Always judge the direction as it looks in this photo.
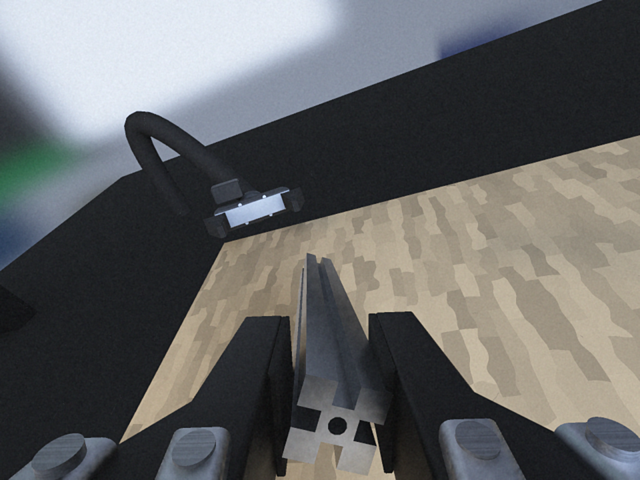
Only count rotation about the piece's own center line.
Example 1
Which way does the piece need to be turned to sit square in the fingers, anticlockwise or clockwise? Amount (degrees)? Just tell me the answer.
18° anticlockwise
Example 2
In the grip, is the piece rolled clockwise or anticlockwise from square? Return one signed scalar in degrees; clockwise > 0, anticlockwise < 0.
18
